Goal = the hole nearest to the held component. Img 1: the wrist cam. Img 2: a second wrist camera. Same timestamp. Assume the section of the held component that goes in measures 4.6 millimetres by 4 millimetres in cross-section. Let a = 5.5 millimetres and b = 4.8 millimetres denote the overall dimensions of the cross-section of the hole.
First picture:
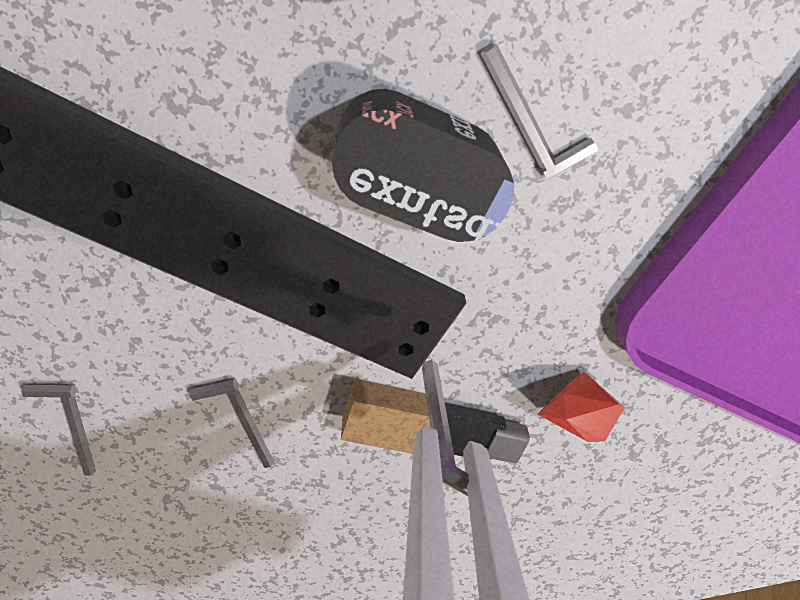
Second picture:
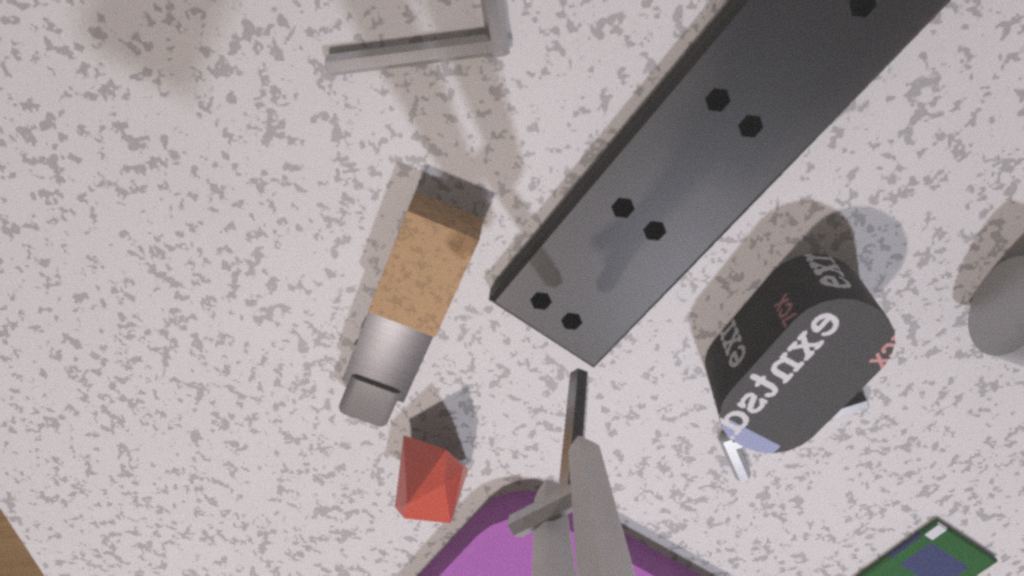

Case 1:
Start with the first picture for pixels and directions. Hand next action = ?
Swing the held component's rear end 4 degrees closer to the camera, pivoting on its tip. Turn it 14 degrees counterclockwise, as seen from its rear end. Shift the held component 1.2 mm left and 1.4 mm farther from the camera. Then push it straight in.
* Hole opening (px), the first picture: (421, 327)
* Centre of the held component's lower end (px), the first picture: (429, 365)
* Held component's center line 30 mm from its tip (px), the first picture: (442, 447)
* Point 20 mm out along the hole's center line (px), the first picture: (425, 367)
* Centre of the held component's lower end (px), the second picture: (579, 375)
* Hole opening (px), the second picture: (571, 321)
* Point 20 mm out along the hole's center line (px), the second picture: (573, 367)
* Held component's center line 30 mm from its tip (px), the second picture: (571, 470)
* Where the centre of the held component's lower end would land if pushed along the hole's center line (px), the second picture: (577, 325)
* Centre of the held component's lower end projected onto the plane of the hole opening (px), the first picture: (424, 323)
